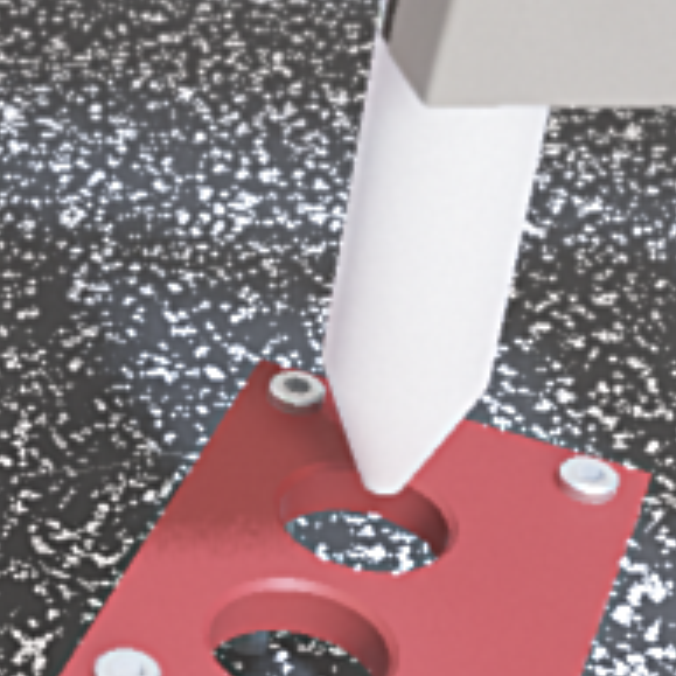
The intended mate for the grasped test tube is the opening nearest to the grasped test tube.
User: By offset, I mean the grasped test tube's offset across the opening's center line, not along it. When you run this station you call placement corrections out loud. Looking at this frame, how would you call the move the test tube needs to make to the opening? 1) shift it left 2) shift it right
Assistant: 1
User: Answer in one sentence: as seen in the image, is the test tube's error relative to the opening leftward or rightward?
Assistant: Its error is rightward.
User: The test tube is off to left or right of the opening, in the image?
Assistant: Right
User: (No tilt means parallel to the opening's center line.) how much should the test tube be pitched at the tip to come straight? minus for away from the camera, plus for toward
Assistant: +2°
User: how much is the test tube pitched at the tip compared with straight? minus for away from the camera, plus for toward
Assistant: -2°
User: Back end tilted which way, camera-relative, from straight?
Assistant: Toward the camera.
